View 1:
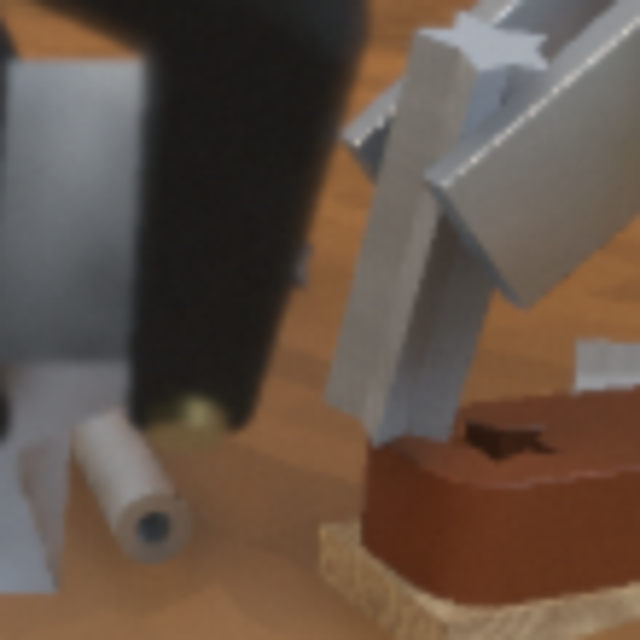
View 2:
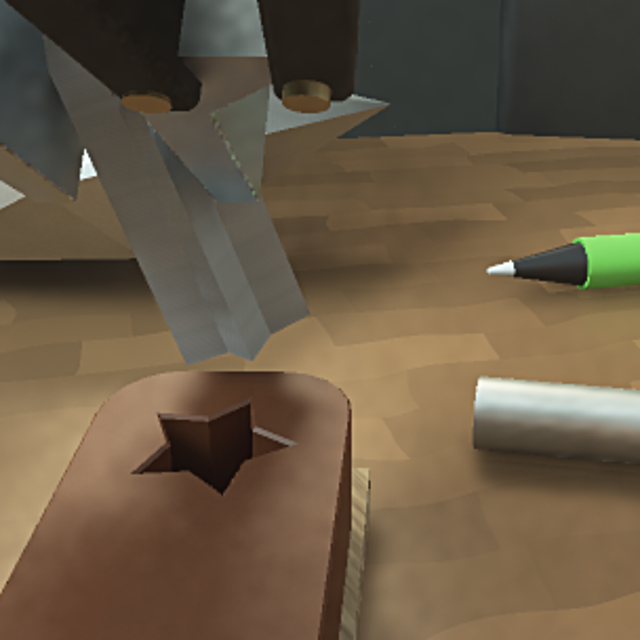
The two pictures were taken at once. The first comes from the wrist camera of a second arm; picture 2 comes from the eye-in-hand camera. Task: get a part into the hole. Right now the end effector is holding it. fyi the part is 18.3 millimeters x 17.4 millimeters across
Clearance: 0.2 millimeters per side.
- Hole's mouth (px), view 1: (500, 439)
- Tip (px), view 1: (389, 410)
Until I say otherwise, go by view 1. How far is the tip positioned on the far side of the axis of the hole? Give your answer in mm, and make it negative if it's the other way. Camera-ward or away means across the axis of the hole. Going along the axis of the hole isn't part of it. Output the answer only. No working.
-8.6
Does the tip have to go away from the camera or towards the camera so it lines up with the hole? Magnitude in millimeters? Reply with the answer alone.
Away, 8.6 mm
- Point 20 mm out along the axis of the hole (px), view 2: (205, 305)
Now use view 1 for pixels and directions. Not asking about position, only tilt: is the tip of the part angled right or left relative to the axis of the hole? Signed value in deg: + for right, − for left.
-10
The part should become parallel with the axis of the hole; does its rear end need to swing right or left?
Left
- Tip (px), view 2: (247, 330)
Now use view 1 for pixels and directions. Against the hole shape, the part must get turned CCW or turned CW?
CCW
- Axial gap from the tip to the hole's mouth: 5.7 mm
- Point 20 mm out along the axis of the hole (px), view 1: (513, 305)
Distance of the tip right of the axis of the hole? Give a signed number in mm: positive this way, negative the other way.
-16.2
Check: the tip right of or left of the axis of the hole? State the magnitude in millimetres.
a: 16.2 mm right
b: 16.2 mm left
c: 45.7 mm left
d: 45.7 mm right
b
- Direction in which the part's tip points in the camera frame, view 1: [-0.19, 0.78, 0.59]
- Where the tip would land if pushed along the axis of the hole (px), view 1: (386, 449)
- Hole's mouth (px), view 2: (213, 442)
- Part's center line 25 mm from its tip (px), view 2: (180, 177)
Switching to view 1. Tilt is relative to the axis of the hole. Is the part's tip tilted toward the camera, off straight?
No.
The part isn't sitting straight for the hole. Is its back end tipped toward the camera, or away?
Toward
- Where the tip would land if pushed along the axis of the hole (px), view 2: (249, 365)
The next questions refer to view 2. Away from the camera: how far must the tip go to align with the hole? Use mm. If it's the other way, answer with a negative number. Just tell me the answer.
-17.6
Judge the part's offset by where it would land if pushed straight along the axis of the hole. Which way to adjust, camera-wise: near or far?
Near.
